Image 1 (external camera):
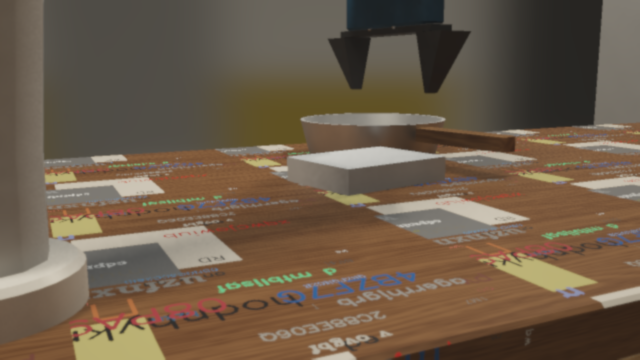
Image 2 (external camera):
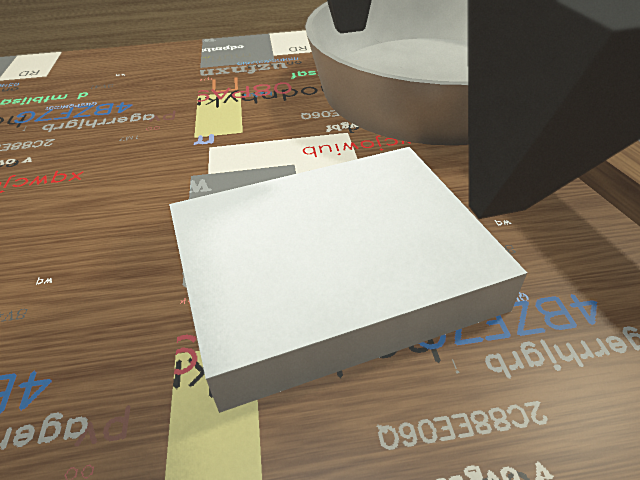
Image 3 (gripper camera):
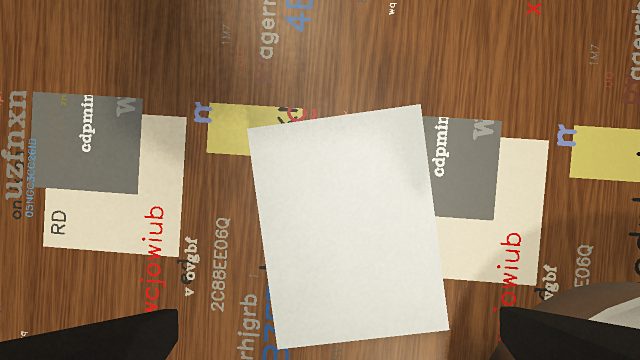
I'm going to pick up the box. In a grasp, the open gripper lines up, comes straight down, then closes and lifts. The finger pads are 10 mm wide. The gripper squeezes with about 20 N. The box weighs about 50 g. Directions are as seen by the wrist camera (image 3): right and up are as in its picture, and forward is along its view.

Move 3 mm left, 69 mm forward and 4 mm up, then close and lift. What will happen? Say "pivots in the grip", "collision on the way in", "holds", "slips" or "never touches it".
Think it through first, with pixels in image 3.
Open fingertips: (227, 259) and (422, 257)
Their height above the table: 9 mm
Way in: a finger hits the box at (428, 254).
Answer: collision on the way in

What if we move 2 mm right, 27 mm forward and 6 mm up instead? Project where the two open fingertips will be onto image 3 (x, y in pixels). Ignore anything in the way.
(212, 280) and (468, 278)

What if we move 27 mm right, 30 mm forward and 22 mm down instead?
(273, 344) and (525, 343)

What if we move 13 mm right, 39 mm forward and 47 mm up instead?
(244, 179) and (479, 174)
